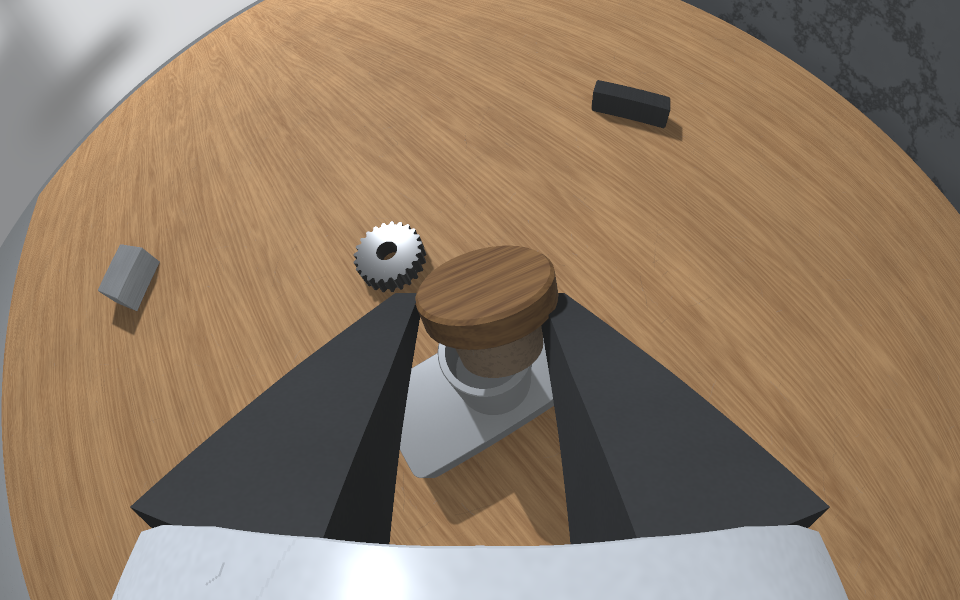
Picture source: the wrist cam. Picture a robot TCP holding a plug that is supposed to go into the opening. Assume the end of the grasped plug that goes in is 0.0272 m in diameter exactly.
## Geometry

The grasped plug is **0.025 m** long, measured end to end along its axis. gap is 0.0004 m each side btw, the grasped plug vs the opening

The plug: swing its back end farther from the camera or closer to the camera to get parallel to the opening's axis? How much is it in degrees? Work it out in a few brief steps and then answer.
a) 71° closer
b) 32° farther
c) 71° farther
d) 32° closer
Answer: Lower end at (501, 347)
20 mm back along its center line: (486, 292)
If it were straight, that would be at (496, 322)
The difference has a component of 36.4 px farther from the camera
At about 3.47 px/mm, that's 36.4 / 3.47 = 10.5 mm
Its back end leans asin(10.5 / 20) = 32° that way, so its lower end points closer to the camera
Answer: d
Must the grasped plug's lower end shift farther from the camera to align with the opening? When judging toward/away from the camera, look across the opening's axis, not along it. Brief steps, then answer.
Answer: Lower end at (501, 347), opening at (484, 349)
Gap along the axis ≈ 17.0 mm
Pushed straight in, it lands at (504, 363)
Its miss has a component of 18.4 px closer to the camera
Scale that way ≈ 2.76 px/mm
Offset = 18.4 / 2.76 = 6.7 mm
Answer: yes
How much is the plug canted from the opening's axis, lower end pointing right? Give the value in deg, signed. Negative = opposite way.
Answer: +1
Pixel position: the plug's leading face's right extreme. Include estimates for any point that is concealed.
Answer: (541, 336)
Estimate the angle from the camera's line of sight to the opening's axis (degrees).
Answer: 19°
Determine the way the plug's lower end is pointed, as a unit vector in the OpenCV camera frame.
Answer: [0.24, 0.81, 0.53]
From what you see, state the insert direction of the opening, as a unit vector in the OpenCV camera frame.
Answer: [0.11, 0.43, 0.90]
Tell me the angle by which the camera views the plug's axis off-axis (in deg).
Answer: 50°
